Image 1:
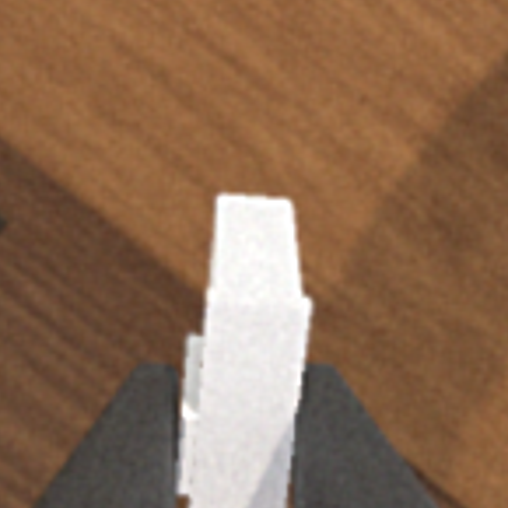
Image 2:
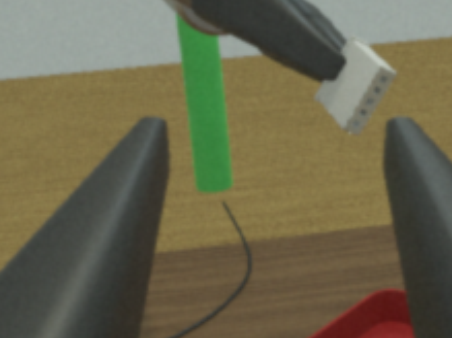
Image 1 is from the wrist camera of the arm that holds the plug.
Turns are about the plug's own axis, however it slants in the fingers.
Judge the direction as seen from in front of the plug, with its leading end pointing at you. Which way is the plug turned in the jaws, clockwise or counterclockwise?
counterclockwise
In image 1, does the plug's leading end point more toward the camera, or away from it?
away
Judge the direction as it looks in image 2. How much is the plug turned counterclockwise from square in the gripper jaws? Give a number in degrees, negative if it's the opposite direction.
5.2
